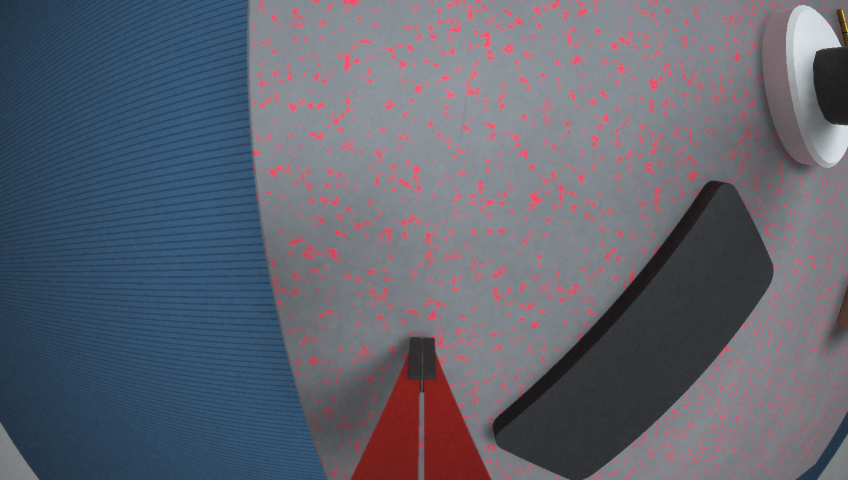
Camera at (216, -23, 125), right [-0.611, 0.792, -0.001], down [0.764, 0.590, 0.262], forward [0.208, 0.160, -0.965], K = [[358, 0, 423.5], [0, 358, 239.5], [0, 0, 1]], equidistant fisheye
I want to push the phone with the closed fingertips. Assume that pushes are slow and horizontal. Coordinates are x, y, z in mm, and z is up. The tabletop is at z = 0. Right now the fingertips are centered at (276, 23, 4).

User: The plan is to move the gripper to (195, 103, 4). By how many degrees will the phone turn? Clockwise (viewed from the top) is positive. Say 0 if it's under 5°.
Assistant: 19
